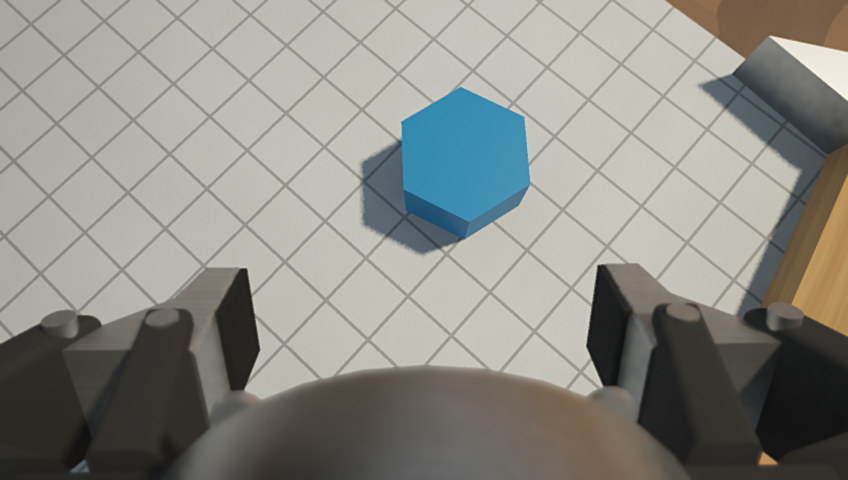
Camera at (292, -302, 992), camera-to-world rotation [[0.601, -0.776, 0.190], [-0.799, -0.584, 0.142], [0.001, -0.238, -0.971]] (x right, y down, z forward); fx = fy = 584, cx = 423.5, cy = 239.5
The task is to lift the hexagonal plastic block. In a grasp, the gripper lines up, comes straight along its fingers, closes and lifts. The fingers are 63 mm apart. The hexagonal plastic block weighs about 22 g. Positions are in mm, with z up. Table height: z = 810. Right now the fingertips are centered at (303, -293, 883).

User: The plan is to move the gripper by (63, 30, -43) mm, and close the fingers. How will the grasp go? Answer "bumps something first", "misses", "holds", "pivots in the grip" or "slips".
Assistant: misses

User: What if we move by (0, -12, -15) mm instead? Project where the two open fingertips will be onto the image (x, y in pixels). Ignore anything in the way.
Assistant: (317, 352) and (619, 349)

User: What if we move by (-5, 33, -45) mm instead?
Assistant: (197, 272) and (432, 269)
